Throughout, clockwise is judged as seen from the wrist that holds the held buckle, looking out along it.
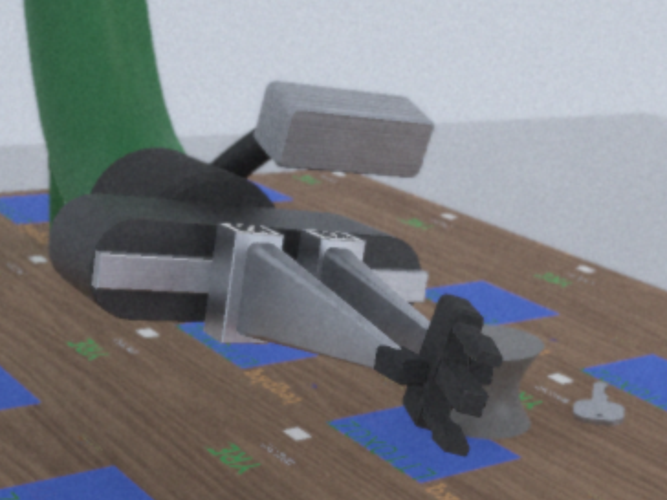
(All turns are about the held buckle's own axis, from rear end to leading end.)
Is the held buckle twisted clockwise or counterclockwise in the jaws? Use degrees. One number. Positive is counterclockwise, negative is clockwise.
8.5
